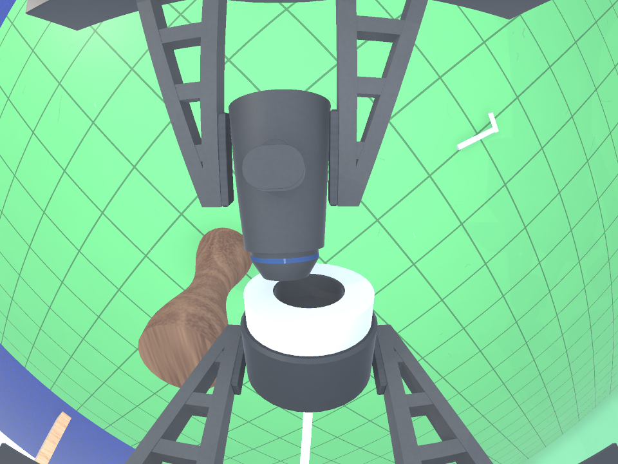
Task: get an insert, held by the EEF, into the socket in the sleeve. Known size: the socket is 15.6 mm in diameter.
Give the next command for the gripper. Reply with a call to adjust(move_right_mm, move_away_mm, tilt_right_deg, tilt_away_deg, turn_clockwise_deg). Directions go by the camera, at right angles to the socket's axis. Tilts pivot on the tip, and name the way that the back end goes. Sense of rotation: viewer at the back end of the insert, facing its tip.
adjust(5.1, 1.0, 2, -13, 0)
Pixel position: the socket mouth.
[309, 289]
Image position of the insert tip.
[285, 275]
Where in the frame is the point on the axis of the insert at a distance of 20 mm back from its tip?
[281, 182]
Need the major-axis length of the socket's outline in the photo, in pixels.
69
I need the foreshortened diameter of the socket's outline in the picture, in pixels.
33
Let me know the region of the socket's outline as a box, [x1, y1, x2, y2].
[274, 274, 343, 307]
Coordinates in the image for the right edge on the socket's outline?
[343, 288]
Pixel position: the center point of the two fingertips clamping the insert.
[279, 203]
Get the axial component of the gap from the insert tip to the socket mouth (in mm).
4
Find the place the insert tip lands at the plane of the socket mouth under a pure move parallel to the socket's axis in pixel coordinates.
[286, 291]
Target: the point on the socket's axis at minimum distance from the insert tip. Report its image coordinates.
[309, 273]
